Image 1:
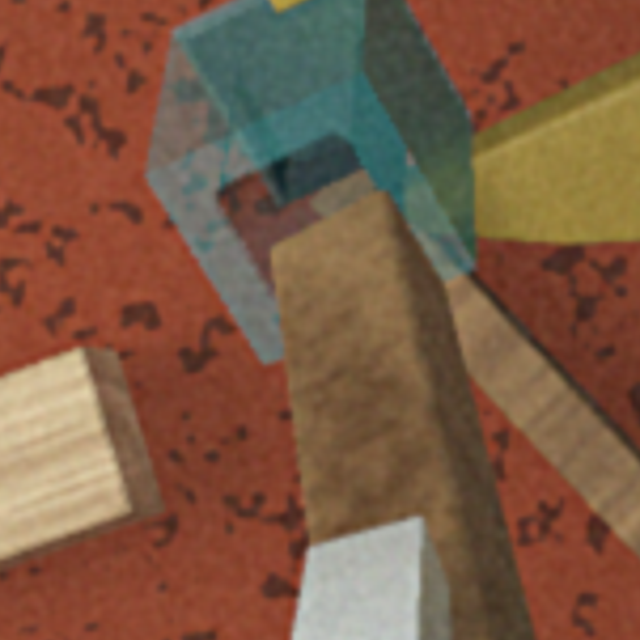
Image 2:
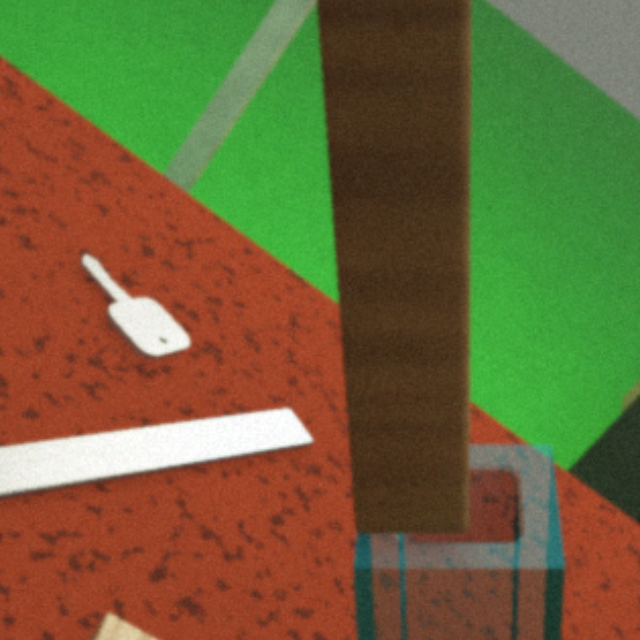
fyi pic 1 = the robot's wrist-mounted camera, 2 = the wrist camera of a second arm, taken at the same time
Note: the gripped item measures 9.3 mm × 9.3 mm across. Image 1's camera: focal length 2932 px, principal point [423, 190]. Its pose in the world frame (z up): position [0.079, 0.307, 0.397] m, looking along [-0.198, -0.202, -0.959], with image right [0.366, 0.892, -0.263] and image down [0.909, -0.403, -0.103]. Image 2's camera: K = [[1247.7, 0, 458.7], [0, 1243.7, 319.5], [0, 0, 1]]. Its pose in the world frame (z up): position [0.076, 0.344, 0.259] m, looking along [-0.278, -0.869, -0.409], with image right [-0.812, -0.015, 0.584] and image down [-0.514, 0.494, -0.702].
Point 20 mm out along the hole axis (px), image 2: [459, 299]
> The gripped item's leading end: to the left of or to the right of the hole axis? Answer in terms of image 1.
Right
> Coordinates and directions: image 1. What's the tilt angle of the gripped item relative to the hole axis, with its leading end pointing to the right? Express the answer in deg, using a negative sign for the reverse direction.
-5.8
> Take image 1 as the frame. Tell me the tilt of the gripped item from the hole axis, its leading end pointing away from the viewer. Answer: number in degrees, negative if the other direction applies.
3.4
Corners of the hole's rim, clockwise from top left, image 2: [402, 467], [516, 467], [520, 540], [397, 540]
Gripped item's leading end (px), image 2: [413, 493]
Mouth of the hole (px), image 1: [311, 222]
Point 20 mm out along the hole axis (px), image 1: [301, 366]
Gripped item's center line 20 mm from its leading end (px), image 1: [385, 405]
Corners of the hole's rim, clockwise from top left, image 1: [211, 194], [341, 132], [411, 249], [283, 309]
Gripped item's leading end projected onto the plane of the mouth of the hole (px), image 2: [413, 514]
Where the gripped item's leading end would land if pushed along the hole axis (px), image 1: [359, 255]
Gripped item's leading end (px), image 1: [358, 271]
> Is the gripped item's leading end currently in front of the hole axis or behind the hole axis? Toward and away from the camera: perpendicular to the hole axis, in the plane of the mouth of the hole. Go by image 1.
Behind
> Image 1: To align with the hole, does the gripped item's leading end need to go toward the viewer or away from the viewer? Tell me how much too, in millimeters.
2 mm toward
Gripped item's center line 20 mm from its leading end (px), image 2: [406, 299]
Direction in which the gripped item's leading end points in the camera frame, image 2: [0.00, 0.81, 0.59]
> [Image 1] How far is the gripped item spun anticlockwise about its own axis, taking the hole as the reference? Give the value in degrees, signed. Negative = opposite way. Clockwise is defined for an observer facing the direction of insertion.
0.5
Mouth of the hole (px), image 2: [459, 502]
